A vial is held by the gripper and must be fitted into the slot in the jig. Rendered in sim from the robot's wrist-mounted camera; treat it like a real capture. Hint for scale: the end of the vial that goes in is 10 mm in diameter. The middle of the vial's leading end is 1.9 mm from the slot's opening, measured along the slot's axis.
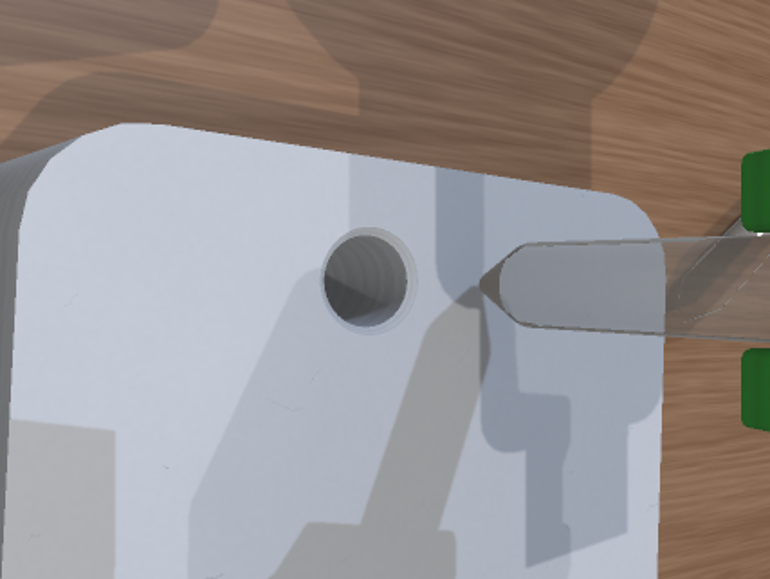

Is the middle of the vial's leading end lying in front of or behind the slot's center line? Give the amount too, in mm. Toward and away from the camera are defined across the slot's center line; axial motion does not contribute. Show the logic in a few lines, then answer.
Tip at x=487, y=284, slot at x=371, y=281
Gap along the axis ≈ 1.9 mm
Pushed straight in, it lands at x=478, y=284
Its miss has a component of 106.9 px away from the viewer
Scale that way ≈ 7.21 px/mm
Offset = 106.9 / 7.21 = 14.8 mm
So: Behind, 14.8 mm
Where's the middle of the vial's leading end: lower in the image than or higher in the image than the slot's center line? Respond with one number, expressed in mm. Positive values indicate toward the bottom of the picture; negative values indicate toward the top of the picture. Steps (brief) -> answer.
Tip at x=487, y=284, slot at x=371, y=281
Gap along the axis ≈ 1.9 mm
Pushed straight in, it lands at x=478, y=284
Its miss has a component of 3.8 px toward the bottom of the picture
Scale that way ≈ 8.39 px/mm
Offset = 3.8 / 8.39 = 0.5 mm
So: 0.5
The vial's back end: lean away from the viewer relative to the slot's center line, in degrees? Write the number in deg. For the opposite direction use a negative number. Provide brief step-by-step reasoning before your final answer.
Tip at x=487, y=284
30 mm back along its center line: x=663, y=287
If it were straight, that would be at x=663, y=283
The difference has a component of 0.0 px toward the viewer
At about 6.74 px/mm, that's 0.0 / 6.74 = 0.0 mm
Its back end leans asin(0.0 / 30) = 0° that way
So: 0
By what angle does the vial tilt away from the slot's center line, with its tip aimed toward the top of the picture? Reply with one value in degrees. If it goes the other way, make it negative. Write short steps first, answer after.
Tip at x=487, y=284
30 mm back along its center line: x=663, y=287
If it were straight, that would be at x=663, y=283
The difference has a component of 3.4 px toward the bottom of the picture
At about 9.8 px/mm, that's 3.4 / 9.8 = 0.3 mm
Its back end leans asin(0.3 / 30) = 1° that way, so its tip points toward the top of the picture
So: 1
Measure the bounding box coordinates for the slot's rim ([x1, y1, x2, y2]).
[328, 235, 411, 327]
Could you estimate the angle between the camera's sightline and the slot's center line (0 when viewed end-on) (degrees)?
30 degrees
